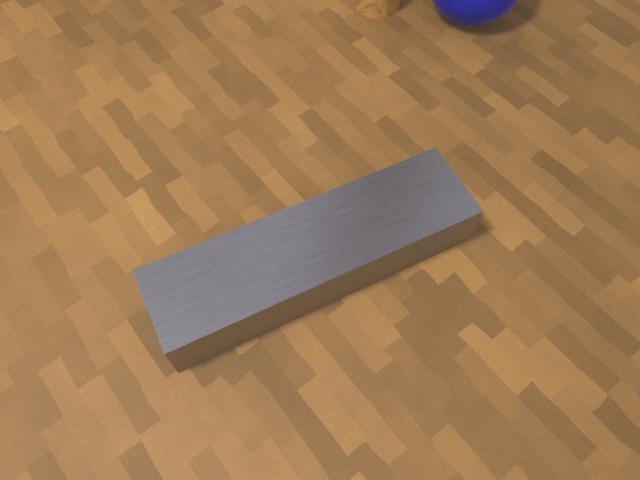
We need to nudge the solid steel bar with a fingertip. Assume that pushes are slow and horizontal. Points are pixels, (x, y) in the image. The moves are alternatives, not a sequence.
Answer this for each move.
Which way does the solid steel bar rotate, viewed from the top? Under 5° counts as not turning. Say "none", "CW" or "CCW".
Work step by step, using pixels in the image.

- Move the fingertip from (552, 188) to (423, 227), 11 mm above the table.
Center of mass: (314, 254)
Looking along the push, its line passes 3 mm left of the center of mass.
That leaves almost no lever to turn it.
Answer: none

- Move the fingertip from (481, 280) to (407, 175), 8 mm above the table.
Center of mass: (314, 254)
Looking along the push, its line passes 51 mm right of the center of mass.
Pushing on the right turns it counterclockwise.
Answer: CCW

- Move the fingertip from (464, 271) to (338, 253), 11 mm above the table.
Center of mass: (314, 254)
Looking along the push, its line passes 2 mm right of the center of mass.
The fingertip meets that side 55° from head-on, so it slides along it, and the force ends up right of the center of mass.
That turns it counterclockwise.
Answer: CCW
